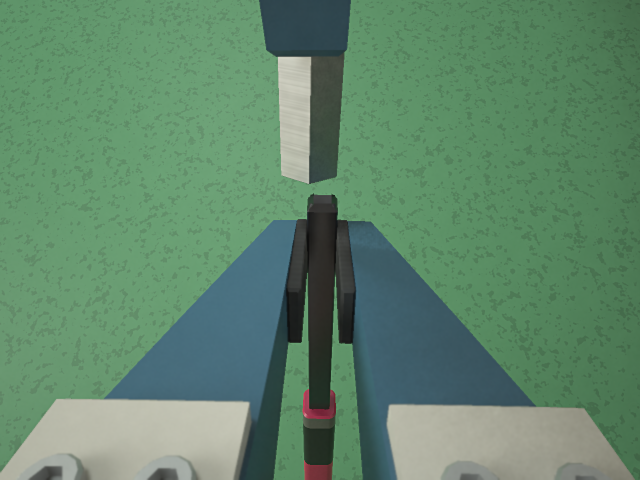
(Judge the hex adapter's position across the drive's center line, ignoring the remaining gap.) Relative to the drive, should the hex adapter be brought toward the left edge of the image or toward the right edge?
It should be brought toward the right edge.
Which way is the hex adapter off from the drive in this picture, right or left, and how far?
Left, 3 mm
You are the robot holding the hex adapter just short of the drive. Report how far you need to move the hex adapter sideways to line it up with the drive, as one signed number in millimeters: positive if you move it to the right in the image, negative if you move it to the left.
+3 mm
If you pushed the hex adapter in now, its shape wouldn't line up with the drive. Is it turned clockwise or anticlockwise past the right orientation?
It's turned clockwise past it.
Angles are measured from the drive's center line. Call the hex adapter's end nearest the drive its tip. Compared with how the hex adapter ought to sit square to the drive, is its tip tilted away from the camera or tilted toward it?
Away from the camera
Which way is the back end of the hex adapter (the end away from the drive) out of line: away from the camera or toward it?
Toward it
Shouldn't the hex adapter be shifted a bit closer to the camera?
Yes
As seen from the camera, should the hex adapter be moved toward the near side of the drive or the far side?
near
